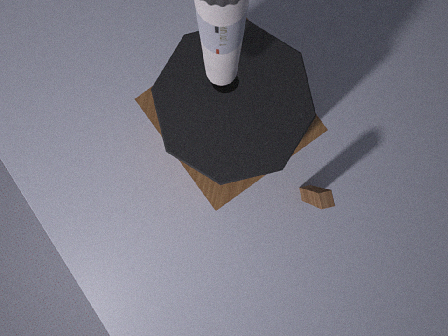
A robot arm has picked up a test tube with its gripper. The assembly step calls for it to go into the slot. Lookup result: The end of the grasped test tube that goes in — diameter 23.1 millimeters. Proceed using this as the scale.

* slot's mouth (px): [225, 78]
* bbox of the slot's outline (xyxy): [210, 63, 240, 93]
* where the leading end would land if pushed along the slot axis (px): [221, 78]

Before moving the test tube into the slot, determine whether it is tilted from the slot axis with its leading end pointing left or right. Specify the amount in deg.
0 degrees
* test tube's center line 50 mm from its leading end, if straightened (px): [221, 37]
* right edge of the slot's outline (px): [240, 78]
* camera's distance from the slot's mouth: 22.4 cm
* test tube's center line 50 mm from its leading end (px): [221, 37]
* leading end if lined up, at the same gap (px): [225, 70]
